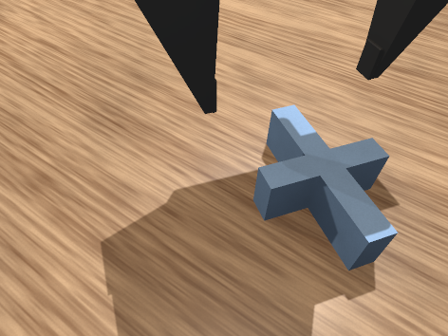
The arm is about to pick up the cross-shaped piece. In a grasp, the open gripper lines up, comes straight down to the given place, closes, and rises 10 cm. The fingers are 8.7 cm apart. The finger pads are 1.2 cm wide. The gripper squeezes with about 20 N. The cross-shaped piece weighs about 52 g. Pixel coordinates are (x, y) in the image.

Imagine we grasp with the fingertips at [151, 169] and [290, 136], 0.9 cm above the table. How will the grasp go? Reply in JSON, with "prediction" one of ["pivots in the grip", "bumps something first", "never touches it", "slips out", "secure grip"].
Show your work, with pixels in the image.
Way in: a finger hits the cross-shaped piece at [300, 120].
Answer: {"prediction": "bumps something first"}
